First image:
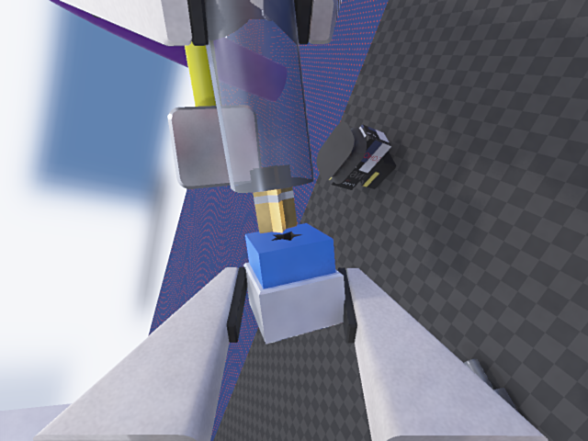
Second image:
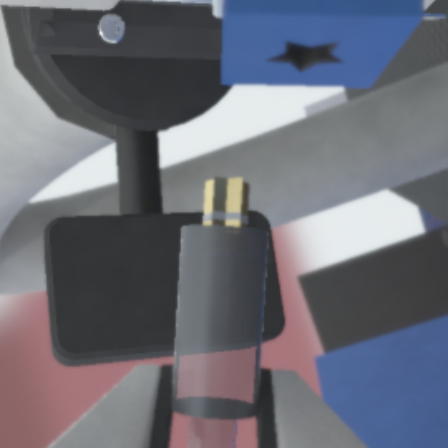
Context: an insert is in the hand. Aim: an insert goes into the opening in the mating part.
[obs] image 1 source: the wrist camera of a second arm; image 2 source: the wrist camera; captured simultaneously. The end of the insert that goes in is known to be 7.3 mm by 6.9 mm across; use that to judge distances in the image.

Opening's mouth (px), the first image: [285, 236]
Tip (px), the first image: [277, 228]
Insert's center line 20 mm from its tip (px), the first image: [261, 117]
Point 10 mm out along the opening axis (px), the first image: [281, 201]
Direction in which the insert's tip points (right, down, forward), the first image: [0.13, 0.97, 0.23]
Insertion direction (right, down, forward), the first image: [0.10, 0.97, 0.23]
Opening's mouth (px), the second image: [306, 56]
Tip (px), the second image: [227, 180]
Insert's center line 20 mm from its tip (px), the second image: [220, 302]
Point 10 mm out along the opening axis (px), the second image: [303, 142]
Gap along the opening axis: 9.8 mm
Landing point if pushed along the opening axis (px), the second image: [230, 120]
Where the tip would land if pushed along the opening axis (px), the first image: [282, 276]

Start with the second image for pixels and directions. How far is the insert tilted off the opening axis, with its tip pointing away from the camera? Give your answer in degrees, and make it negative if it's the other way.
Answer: 1

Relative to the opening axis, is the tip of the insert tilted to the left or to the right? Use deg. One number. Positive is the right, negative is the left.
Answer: 1

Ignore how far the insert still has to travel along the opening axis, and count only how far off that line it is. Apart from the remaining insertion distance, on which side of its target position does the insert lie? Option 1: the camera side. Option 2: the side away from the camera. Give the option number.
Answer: 2

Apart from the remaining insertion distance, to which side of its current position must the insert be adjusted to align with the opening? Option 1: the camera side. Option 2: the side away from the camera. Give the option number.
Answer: 1

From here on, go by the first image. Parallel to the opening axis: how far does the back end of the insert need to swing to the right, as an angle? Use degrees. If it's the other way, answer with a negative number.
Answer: 2

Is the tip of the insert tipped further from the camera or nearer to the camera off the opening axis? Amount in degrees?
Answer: 0 deg
